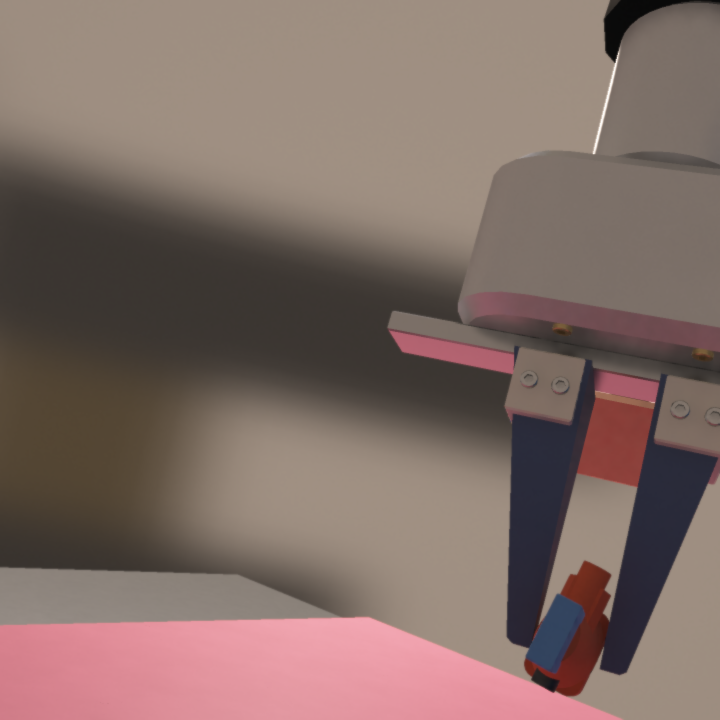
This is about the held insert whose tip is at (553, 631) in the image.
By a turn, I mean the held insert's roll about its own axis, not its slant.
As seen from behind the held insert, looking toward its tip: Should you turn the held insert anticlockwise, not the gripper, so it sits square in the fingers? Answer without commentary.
no

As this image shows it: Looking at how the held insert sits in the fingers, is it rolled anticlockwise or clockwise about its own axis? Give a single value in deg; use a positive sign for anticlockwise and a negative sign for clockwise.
-13.4

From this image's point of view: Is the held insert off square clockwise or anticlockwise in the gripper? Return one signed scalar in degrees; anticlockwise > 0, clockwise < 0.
-13.4

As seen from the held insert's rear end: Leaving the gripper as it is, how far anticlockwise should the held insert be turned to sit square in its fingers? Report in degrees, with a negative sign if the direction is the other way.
-13.4
